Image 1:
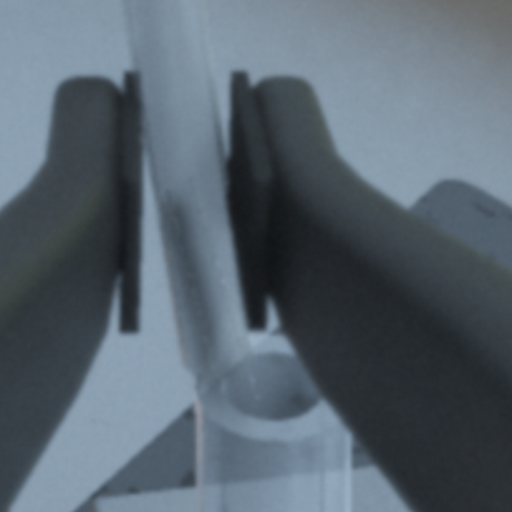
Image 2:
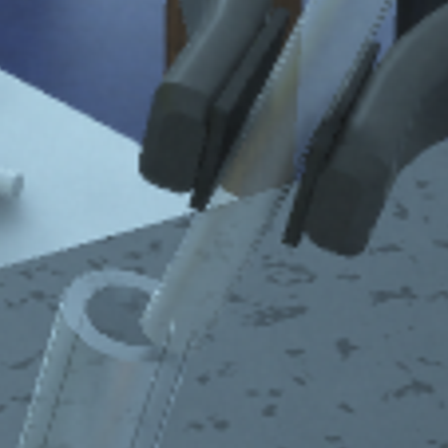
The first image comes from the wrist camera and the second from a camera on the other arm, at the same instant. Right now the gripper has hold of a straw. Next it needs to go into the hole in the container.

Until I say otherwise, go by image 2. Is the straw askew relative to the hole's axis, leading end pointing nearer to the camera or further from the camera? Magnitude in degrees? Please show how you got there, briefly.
Leading end at [171, 334]
30 mm back along its center line: [283, 126]
If it were straight, that would be at [240, 130]
The difference has a component of 22.4 px further from the camera
At about 4.85 px/mm, that's 22.4 / 4.85 = 4.6 mm
Its tail end leans asin(4.6 / 30) = 9° that way, so its leading end points nearer to the camera
So: Nearer, 9°
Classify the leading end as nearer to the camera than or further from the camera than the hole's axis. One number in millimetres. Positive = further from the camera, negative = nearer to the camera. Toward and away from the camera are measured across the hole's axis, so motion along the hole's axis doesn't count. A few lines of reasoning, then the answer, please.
Image 2: leading end at [171, 334], hole at [129, 314]
Image 1: leading end at [216, 350], hole at [273, 385]
Let g be the gap along the axis, d the offset away from image 2's camera, and s the offset to the right in image 2
s ≈ 5.4 mm
In image 2 it looks -0.7 mm out along the axis: 0.78 g + 0.63 d - 0.01 s = -0.7
In image 1 it looks 3.2 mm out along the axis: 0.8 g - 0.58 d - 0.15 s = 3.2
Solving: g = 2.2 mm, d = -3.8 mm
So: -3.8
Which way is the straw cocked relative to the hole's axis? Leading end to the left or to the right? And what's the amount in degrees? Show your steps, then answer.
Leading end at [171, 334]
30 mm back along its center line: [283, 126]
If it were straight, that would be at [240, 130]
The difference has a component of 41.0 px to the right
At about 9.14 px/mm, that's 41.0 / 9.14 = 4.5 mm
Its tail end leans asin(4.5 / 30) = 9° that way, so its leading end points to the left
So: Left, 9°
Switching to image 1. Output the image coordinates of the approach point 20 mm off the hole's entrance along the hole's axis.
[273, 211]
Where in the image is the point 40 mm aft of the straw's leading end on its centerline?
[167, 37]
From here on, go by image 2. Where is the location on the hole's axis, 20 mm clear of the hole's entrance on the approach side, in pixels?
[171, 184]
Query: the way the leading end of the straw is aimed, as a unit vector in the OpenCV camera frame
[-0.42, 0.82, 0.39]
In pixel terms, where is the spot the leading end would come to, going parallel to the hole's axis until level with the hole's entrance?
[166, 348]
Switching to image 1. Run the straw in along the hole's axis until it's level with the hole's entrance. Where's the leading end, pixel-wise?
[216, 369]
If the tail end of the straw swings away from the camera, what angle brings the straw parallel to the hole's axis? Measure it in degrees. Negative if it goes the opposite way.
+11
